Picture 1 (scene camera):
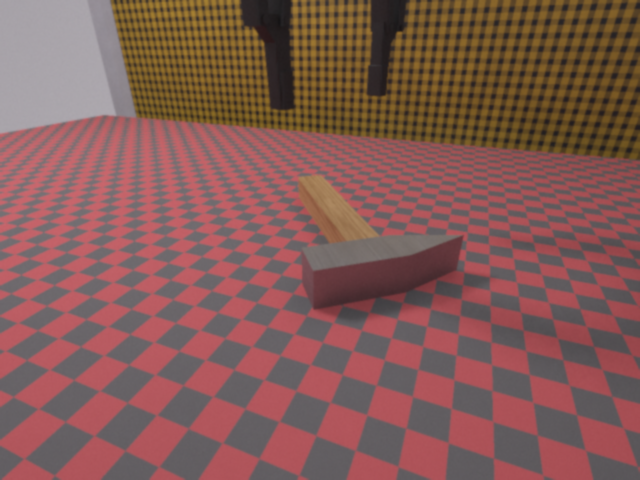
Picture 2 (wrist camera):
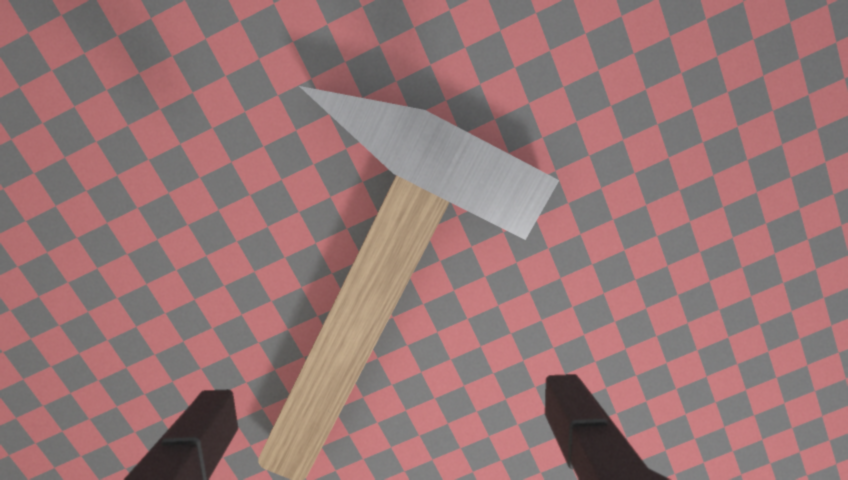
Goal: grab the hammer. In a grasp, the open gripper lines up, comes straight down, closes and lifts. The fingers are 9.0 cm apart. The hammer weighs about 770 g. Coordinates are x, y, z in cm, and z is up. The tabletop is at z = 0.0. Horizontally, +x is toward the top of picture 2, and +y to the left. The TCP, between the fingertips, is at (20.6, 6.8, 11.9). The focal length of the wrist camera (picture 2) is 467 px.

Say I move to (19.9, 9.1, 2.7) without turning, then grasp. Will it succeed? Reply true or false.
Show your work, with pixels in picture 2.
Open fingertips: (261, 311) and (446, 303)
Their height above the table: 2.7 cm
Way in: clear.
Between the pads: nothing. They close 0.4 cm short of it.
Answer: false

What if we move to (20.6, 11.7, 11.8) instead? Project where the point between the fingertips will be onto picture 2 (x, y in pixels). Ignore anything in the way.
(222, 403)

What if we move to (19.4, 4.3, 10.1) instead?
(470, 403)

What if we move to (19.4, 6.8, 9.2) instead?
(395, 390)

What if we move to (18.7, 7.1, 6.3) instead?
(391, 366)

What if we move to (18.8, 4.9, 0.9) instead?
(437, 314)

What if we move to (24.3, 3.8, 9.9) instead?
(487, 262)
